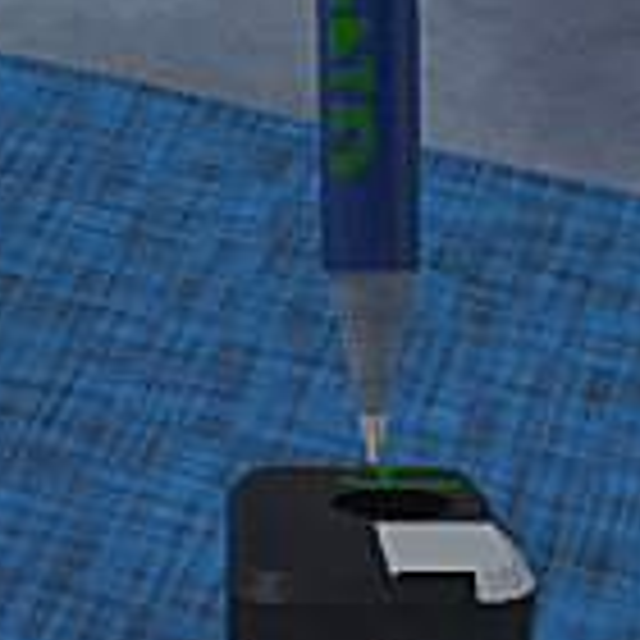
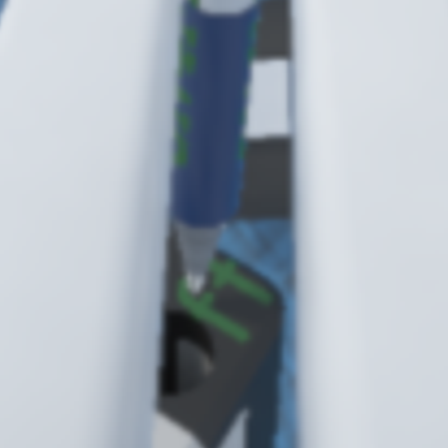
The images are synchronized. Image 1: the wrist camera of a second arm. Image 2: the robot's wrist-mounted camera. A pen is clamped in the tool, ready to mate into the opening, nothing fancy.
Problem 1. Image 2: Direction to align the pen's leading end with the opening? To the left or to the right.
Left
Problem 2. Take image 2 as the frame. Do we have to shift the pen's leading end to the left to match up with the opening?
Yes
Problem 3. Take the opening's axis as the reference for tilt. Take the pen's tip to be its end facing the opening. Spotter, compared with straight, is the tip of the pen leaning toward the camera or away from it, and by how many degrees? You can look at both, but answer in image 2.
Toward the camera, 7°
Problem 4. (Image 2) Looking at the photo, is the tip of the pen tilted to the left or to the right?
To the left.
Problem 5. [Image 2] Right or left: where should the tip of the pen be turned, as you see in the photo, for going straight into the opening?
right
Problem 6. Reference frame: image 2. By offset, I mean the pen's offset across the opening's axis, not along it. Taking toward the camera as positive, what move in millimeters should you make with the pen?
5.3 mm
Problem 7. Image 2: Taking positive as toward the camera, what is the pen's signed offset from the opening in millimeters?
-5.3 mm
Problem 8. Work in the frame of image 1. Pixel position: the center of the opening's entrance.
(392, 502)
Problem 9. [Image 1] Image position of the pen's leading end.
(374, 460)
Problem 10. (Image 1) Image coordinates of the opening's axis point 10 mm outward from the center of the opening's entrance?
(395, 365)
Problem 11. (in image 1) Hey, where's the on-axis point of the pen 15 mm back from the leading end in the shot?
(371, 257)
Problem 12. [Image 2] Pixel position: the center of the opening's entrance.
(170, 351)
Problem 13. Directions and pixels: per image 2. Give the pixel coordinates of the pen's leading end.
(194, 291)
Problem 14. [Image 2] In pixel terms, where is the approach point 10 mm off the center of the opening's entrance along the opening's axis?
(170, 297)
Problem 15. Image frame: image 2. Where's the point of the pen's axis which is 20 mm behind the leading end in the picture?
(206, 154)
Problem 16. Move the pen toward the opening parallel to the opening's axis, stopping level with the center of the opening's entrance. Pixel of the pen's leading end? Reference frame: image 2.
(194, 300)
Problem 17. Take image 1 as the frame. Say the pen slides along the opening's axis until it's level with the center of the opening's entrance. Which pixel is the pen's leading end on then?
(373, 483)
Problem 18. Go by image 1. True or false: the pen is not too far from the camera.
False
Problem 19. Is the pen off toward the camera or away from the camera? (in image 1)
away from the camera
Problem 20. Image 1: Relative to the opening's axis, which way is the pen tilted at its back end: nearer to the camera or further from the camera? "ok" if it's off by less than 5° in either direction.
Further
